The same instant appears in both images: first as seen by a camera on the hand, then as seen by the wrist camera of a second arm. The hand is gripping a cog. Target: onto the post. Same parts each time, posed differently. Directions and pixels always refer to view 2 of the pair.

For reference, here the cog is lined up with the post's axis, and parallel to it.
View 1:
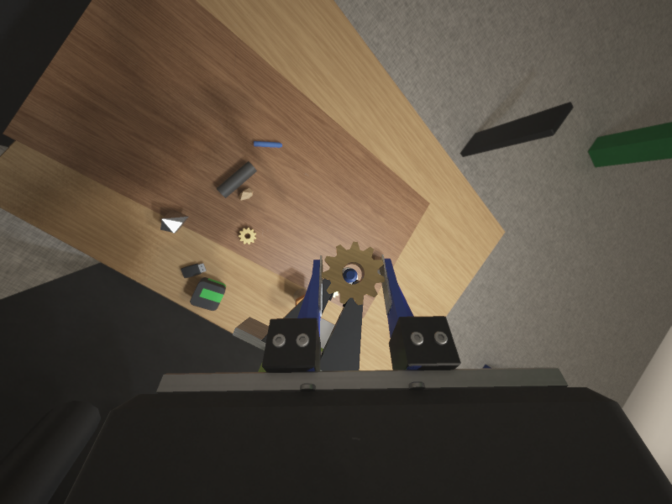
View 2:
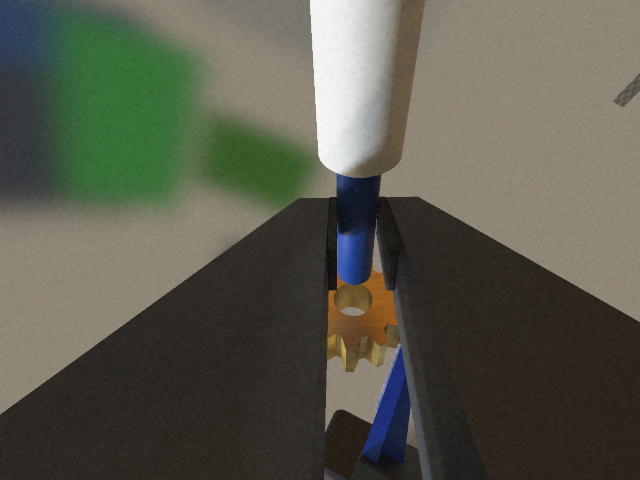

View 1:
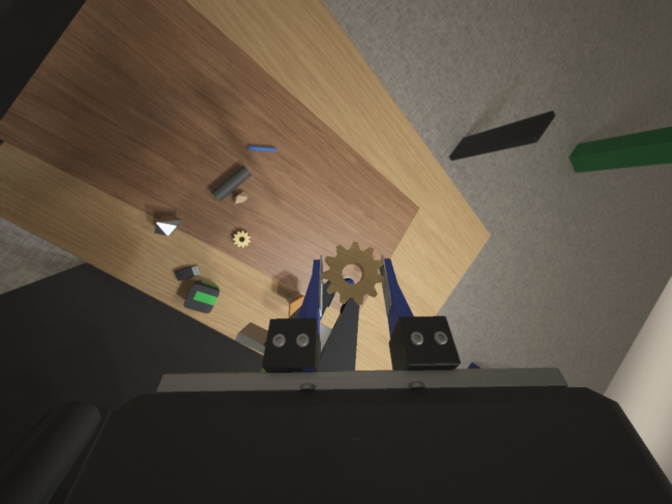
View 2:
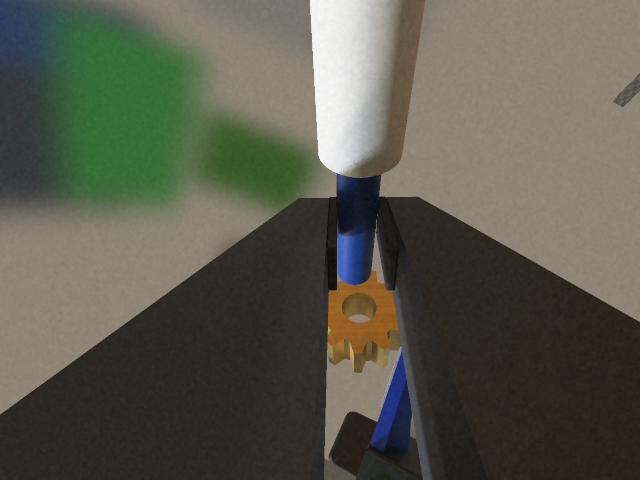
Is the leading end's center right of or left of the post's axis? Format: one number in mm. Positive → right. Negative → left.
1.8
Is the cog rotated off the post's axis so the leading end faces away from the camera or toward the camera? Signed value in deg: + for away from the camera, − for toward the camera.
0.7
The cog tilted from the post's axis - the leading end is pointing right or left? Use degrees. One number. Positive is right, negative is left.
-2.2
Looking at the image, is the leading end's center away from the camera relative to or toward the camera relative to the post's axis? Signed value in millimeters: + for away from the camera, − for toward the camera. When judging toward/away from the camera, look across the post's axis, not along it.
4.7
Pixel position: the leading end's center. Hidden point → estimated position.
[359, 307]
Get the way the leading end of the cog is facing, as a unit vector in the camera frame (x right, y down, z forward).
[-0.08, -0.68, -0.73]

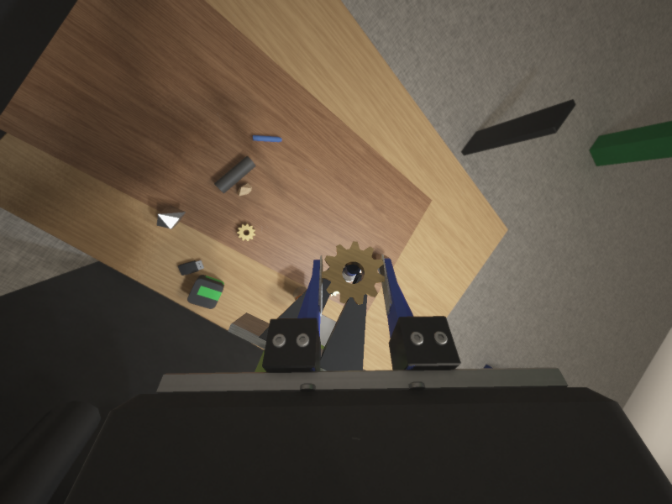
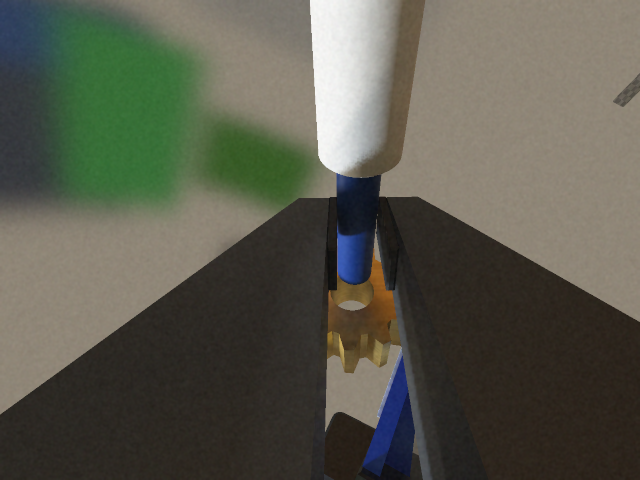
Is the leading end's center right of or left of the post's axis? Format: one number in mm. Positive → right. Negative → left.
-0.3
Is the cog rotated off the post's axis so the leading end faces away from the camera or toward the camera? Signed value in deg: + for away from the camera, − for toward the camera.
-1.1
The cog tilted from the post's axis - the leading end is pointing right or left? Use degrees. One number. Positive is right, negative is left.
-1.0
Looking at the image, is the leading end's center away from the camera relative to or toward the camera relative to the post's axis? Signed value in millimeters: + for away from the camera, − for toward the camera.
-4.3
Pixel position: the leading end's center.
[352, 291]
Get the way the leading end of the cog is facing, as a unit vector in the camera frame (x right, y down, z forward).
[-0.06, -0.66, -0.75]

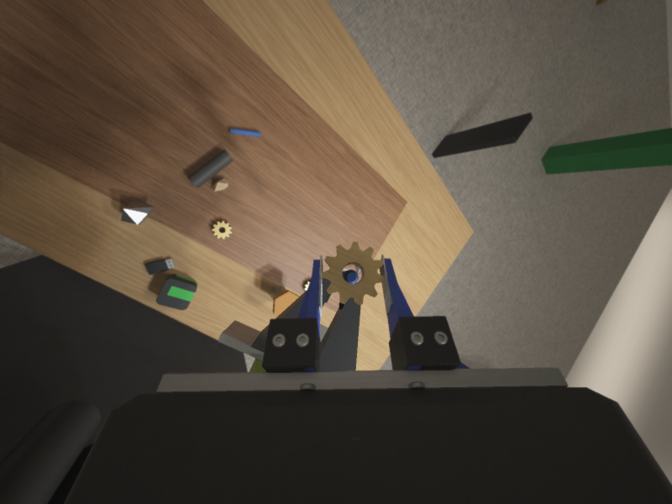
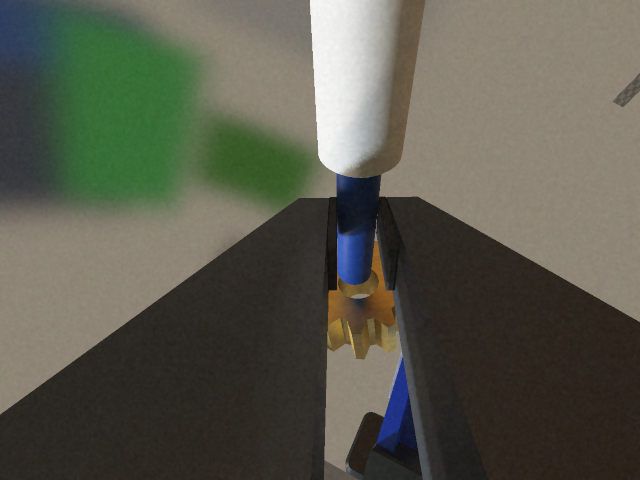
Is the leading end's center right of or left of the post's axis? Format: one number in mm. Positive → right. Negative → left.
1.1
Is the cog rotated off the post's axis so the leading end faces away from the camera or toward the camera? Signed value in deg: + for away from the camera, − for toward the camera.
1.2
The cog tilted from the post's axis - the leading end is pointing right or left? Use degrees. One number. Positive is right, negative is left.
-6.6
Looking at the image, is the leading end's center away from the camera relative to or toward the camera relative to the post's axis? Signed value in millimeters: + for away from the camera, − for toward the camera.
1.0
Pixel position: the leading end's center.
[358, 281]
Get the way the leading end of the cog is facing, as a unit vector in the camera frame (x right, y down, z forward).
[-0.16, -0.69, -0.71]

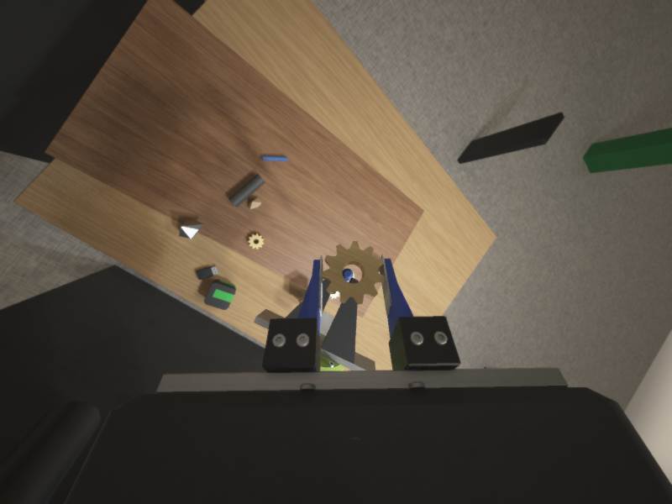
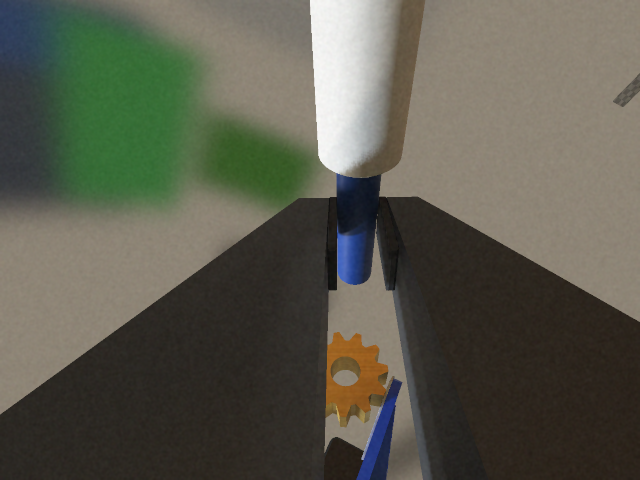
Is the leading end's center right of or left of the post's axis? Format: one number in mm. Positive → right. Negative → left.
-1.5
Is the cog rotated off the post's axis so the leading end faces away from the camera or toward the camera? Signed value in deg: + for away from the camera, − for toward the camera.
-1.1
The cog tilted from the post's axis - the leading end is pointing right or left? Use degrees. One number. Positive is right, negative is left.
-0.8
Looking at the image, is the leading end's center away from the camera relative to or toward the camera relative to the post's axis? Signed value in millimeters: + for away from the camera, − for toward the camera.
-3.4
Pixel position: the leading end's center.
[345, 370]
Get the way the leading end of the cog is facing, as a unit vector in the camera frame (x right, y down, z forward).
[-0.06, -0.66, -0.75]
